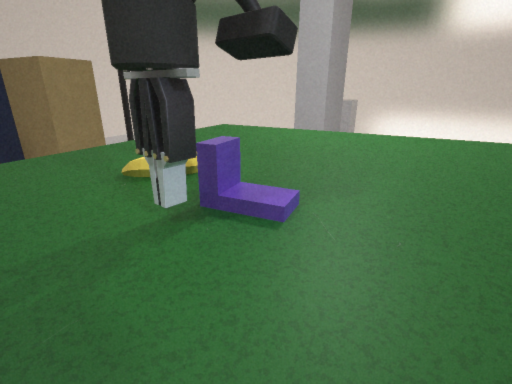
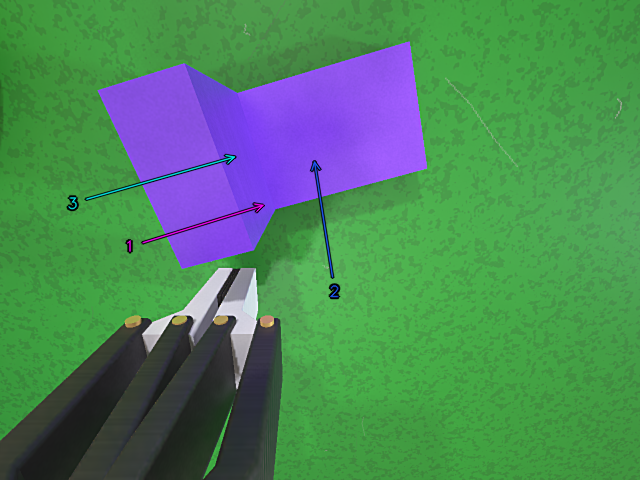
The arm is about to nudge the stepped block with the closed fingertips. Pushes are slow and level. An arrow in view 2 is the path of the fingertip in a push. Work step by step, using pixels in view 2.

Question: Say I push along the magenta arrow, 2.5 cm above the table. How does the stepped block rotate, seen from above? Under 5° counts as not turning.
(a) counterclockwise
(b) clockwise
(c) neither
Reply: Center of mass: (273, 150)
Path: (142, 242) to (262, 205)
Looking along the push, its line passes 1.9 cm right of the center of mass.
Pushing on the right turns it counterclockwise.
Answer: a
